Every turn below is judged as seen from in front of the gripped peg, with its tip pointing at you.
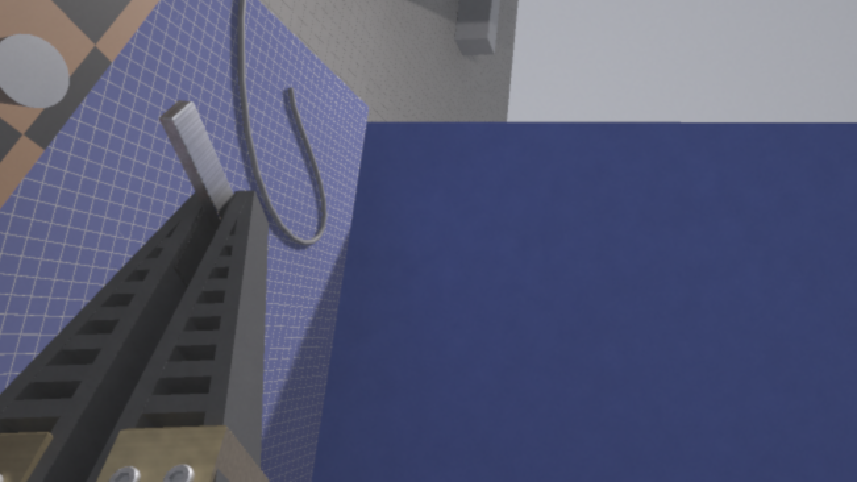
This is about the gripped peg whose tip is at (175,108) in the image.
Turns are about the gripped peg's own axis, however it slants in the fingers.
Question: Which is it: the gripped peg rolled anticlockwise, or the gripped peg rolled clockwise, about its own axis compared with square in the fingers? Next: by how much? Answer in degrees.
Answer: 14° clockwise
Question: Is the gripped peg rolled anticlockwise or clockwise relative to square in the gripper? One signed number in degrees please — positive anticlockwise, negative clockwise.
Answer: -14
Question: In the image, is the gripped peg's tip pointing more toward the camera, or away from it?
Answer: toward
